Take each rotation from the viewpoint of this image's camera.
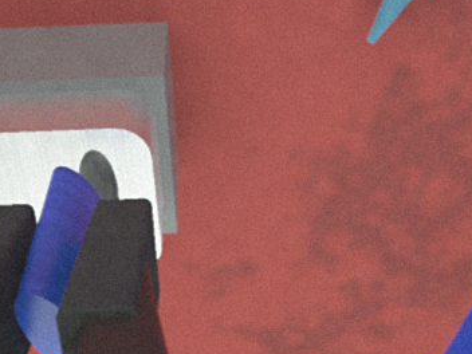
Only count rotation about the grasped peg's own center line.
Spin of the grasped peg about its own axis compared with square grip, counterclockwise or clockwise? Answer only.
Counterclockwise

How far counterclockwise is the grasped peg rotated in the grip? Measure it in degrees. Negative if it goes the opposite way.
21
